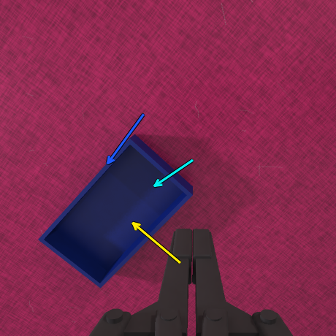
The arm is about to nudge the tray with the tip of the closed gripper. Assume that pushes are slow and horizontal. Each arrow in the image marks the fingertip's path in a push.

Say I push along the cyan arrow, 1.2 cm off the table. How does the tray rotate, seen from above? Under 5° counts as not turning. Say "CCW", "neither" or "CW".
neither
